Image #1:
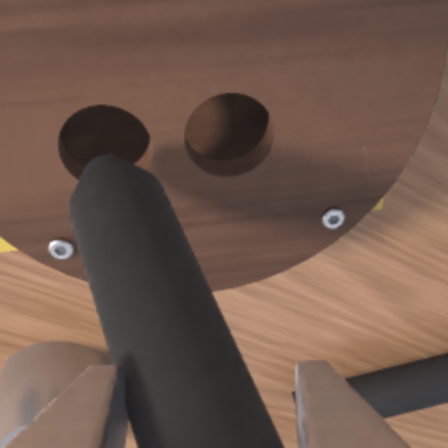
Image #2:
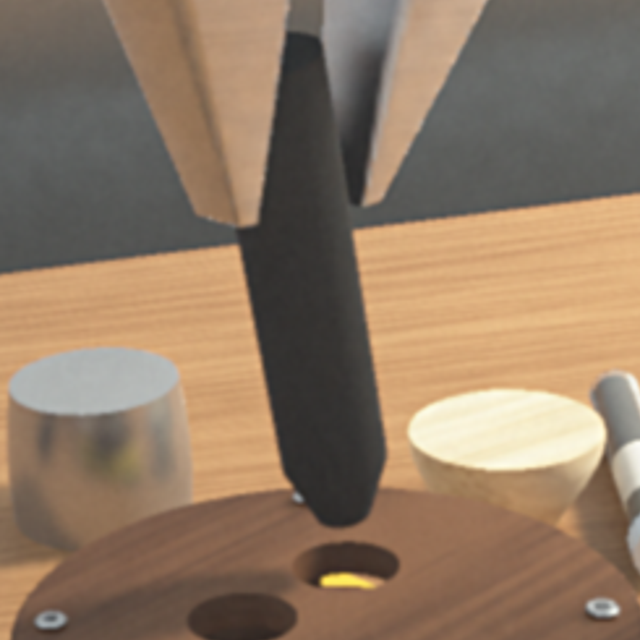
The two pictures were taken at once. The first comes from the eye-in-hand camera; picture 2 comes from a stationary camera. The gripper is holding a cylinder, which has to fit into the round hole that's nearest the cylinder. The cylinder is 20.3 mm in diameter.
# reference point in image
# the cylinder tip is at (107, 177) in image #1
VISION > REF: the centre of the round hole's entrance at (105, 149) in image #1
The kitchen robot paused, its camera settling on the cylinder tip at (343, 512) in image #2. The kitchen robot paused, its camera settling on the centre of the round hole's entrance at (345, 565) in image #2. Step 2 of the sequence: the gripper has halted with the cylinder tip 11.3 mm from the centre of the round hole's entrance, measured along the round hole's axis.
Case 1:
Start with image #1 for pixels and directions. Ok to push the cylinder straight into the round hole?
Not yet. Tilt the cylinder's rear end 10° left, pivoting on its tip. Then slide it straight in.
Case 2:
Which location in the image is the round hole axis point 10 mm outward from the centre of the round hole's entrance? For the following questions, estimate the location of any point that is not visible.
(106, 173)
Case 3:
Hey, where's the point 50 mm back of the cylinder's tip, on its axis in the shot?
(165, 332)
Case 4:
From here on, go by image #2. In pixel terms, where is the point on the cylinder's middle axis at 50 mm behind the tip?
(303, 282)
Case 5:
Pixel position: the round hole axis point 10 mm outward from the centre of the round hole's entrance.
(344, 519)
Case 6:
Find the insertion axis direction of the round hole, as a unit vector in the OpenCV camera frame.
[0.09, 0.86, 0.50]
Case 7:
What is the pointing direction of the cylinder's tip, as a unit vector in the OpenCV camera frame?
[0.23, 0.78, 0.58]
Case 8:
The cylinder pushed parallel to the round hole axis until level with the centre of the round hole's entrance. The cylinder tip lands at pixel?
(344, 565)
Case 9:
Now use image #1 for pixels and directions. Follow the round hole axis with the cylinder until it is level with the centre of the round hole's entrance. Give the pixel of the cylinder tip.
(106, 150)
